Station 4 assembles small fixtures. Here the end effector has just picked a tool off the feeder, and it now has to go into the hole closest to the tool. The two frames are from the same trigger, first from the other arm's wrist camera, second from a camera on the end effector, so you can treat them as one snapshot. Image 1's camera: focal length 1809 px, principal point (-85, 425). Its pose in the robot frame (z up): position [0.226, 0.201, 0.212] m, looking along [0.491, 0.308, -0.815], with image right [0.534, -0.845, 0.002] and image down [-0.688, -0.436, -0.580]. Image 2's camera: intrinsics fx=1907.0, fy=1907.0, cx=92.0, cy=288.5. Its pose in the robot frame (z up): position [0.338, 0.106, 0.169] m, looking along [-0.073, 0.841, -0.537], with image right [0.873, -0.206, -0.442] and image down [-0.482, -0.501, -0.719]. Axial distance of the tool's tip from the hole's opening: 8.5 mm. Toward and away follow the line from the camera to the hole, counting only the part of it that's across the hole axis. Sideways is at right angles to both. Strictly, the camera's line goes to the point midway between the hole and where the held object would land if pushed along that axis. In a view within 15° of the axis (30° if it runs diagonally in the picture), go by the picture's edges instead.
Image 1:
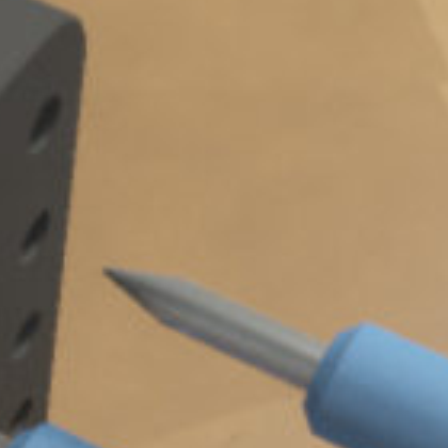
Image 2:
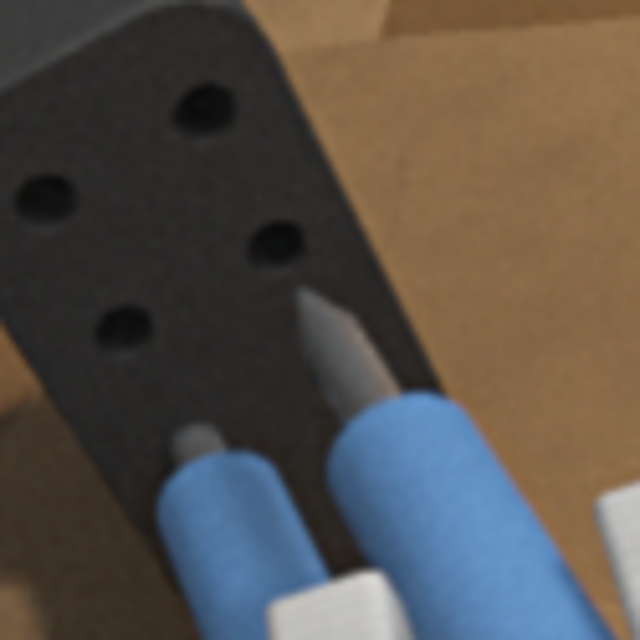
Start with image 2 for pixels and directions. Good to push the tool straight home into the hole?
Yes. It's lined up and straight, so push it straight in.
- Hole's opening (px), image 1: (35, 237)
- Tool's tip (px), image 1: (104, 269)
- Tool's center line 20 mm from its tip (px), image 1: (276, 349)
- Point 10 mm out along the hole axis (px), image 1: (117, 275)
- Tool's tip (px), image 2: (301, 292)
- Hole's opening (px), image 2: (276, 248)
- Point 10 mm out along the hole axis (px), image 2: (308, 300)
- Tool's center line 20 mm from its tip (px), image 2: (373, 411)
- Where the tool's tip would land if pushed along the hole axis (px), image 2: (275, 247)
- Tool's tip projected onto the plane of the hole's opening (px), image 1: (34, 237)
